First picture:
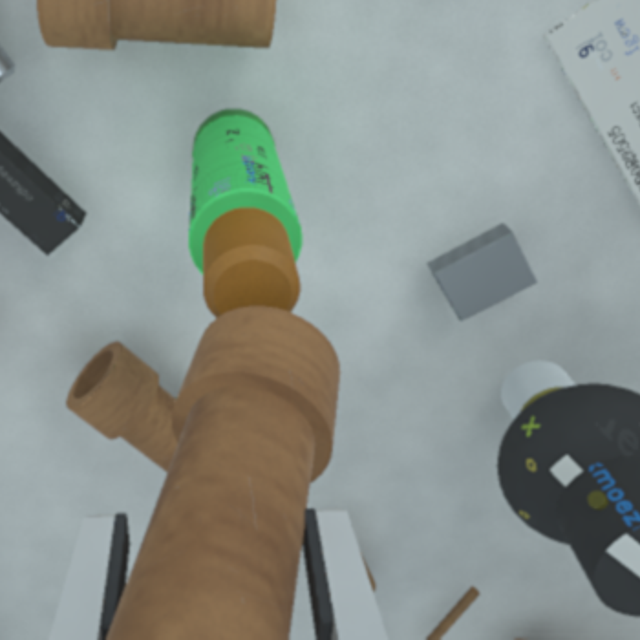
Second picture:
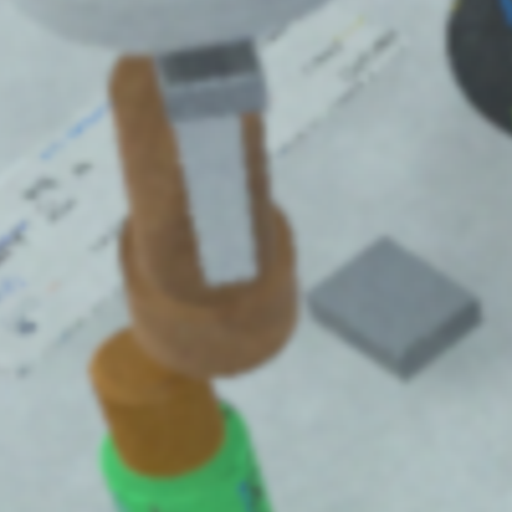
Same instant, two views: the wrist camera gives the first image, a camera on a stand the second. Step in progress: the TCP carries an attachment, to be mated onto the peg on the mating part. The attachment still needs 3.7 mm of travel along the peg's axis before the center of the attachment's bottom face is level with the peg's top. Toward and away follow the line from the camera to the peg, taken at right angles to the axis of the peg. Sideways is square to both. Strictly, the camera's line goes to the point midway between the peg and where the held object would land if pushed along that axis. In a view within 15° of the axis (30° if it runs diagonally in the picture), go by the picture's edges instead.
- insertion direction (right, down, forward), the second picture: [0.03, 0.60, 0.80]

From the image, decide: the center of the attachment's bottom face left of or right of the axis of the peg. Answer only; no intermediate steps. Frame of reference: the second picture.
right

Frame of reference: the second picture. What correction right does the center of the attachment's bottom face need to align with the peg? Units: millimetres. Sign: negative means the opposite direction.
-13.1

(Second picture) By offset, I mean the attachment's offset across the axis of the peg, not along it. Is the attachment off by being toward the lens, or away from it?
Away from the lens, 2.0 mm.

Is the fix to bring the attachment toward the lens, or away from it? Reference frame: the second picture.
Toward the lens, 2.0 mm.
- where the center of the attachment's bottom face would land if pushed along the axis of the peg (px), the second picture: (219, 323)
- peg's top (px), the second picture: (142, 354)
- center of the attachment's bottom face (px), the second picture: (214, 307)
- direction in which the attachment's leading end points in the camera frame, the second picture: [-0.13, 0.41, 0.90]
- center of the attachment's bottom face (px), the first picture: (267, 364)

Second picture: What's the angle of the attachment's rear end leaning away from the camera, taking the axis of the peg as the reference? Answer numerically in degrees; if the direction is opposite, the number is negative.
-14.8
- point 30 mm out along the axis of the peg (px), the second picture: (97, 219)
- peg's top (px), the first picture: (252, 294)
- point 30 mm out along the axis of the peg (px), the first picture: (266, 401)
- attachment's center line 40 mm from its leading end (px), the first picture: (219, 560)
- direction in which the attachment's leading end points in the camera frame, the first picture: [0.23, -0.46, 0.86]
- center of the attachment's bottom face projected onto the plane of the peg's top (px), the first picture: (266, 352)

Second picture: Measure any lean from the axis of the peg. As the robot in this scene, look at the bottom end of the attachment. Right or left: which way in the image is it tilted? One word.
left

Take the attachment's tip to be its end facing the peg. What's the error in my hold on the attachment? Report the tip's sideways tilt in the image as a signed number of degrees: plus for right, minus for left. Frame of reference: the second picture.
-4.4°

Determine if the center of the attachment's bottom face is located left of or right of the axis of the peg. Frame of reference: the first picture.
right

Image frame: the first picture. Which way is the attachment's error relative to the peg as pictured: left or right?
Right

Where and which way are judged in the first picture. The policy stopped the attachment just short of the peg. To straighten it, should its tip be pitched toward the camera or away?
Its tip should be pitched away from the camera.

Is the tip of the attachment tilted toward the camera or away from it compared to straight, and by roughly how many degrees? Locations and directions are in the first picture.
Toward the camera, 3.5°
